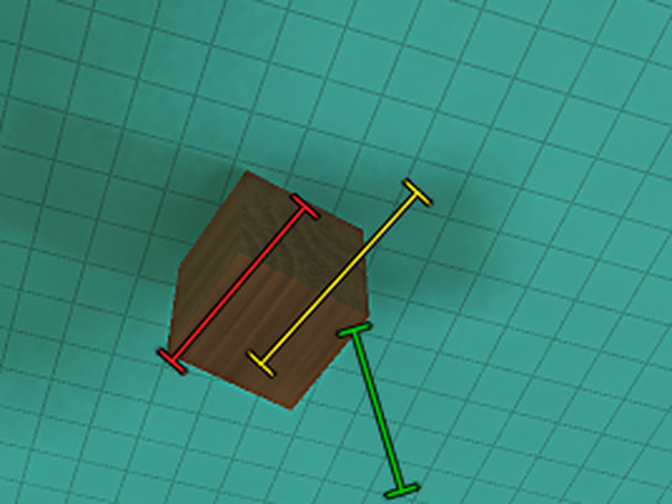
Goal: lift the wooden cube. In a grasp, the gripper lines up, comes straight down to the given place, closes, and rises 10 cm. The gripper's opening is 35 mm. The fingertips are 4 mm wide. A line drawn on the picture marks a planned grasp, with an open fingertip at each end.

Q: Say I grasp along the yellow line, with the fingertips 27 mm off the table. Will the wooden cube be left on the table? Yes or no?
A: Yes
